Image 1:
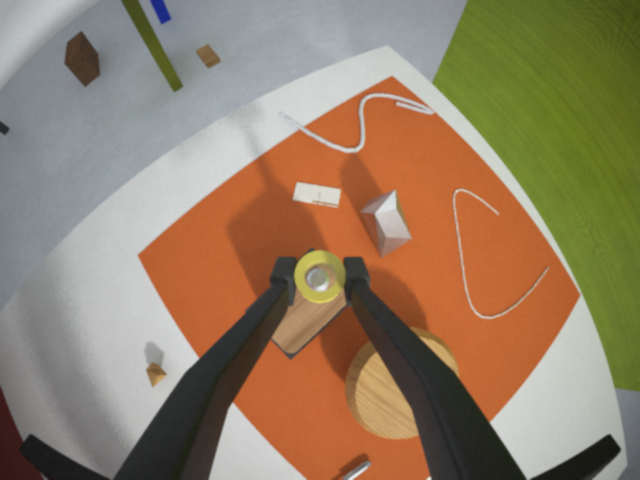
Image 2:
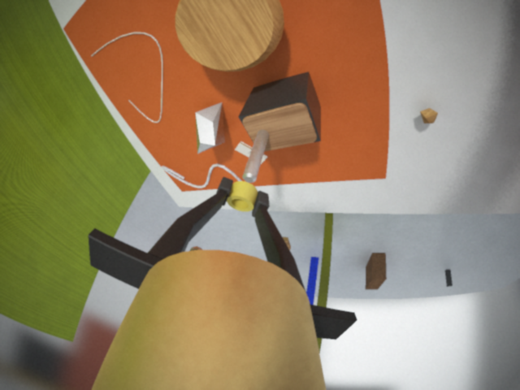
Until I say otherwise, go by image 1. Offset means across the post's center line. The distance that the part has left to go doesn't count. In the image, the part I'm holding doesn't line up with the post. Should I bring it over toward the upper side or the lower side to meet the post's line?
upper

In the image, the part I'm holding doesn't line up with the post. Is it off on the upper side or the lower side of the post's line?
lower

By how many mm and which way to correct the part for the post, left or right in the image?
0.8 mm left
